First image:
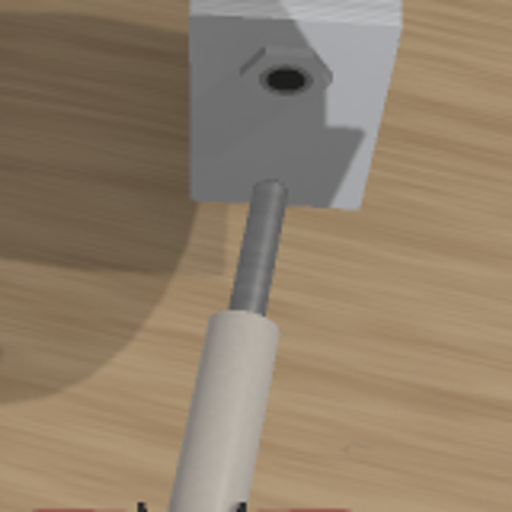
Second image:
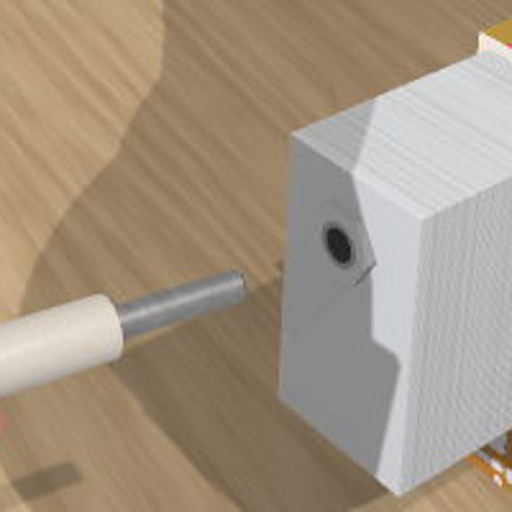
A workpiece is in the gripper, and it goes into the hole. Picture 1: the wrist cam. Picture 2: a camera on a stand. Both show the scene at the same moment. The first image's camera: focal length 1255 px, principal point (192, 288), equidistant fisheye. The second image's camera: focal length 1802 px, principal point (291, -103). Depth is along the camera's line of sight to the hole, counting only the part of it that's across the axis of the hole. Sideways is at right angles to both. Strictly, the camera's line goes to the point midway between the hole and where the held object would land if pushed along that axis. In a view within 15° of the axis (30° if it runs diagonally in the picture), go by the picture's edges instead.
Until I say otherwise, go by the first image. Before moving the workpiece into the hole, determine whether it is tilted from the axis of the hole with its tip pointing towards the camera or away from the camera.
Away
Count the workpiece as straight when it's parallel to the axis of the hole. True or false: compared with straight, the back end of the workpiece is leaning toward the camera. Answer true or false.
true
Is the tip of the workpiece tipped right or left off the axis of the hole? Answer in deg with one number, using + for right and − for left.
7.6
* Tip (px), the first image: (271, 186)
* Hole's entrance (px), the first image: (286, 80)
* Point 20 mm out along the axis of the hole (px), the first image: (282, 228)
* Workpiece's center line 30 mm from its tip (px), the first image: (222, 431)
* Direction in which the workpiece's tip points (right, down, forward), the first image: [0.19, -0.87, 0.46]
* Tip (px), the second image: (240, 284)
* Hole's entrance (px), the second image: (338, 245)
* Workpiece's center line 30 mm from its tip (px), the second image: (11, 356)
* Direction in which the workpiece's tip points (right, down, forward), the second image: [0.84, -0.16, 0.52]
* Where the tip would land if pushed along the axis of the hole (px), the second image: (331, 240)
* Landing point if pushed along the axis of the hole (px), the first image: (275, 79)
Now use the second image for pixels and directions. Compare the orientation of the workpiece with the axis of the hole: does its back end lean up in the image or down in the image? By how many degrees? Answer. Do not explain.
Up, 7.0°
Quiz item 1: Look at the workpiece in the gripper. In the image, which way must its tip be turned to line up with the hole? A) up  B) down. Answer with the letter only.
A
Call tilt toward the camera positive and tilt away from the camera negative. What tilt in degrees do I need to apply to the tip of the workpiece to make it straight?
-4.0°
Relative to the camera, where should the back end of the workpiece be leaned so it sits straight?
Toward the camera
